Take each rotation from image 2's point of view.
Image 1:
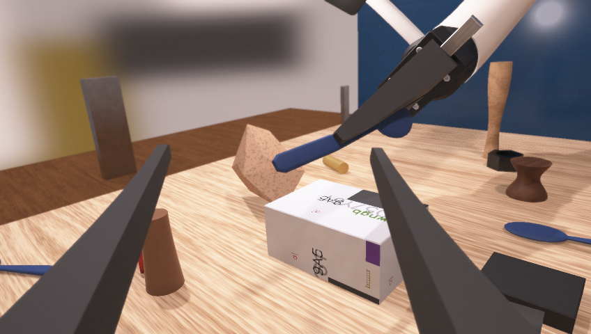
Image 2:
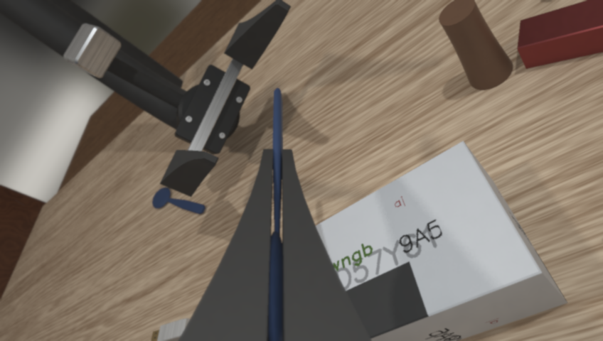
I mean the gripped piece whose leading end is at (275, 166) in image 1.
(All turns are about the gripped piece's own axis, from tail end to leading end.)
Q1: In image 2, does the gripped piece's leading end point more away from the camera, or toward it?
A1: away
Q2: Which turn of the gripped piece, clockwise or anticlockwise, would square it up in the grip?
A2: clockwise
